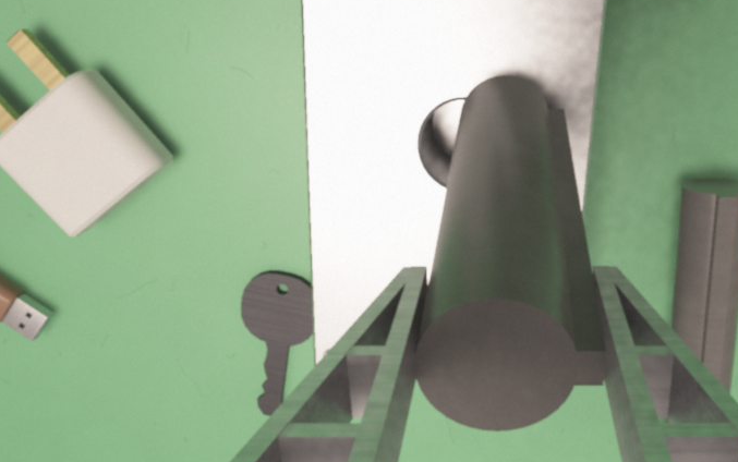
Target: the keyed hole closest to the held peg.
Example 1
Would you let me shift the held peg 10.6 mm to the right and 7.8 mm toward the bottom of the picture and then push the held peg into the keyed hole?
No. That move goes the wrong way. Swing the held peg's back end 10° toward the top of the picture, pivoting on its tip. Turn it 4° clockwise, as seen from its back end. Move the held peg 10.6 mm to the left and 7.8 mm toward the bottom of the picture. Then slide it straight in.

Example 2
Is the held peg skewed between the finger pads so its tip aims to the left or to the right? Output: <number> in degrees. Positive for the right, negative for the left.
0
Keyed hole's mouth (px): (464, 146)
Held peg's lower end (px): (504, 120)
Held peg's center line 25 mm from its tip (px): (503, 156)
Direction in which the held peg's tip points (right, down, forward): [0.00, -0.54, 0.84]

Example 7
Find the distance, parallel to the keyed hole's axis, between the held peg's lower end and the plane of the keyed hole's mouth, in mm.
Can't tell exactly from nearly end-on: about 0 to 17 mm. A side view would help.
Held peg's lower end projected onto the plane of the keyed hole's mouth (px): (504, 115)
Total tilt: 10°
